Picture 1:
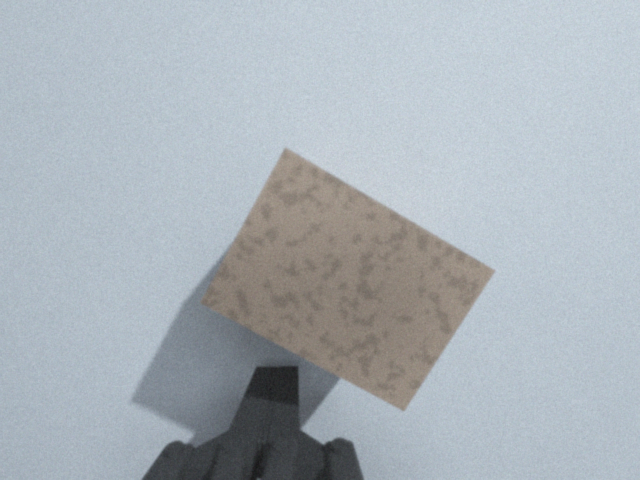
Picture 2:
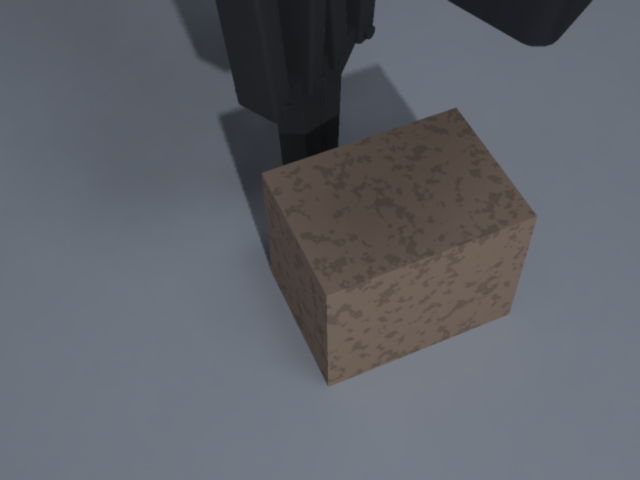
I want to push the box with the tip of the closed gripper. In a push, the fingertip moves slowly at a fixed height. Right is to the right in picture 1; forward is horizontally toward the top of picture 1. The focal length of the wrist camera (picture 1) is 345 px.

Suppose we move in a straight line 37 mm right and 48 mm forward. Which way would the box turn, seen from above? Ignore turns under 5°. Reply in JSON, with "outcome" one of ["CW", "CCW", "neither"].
{"outcome": "CCW"}

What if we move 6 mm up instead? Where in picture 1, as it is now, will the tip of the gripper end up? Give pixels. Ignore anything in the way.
(275, 388)
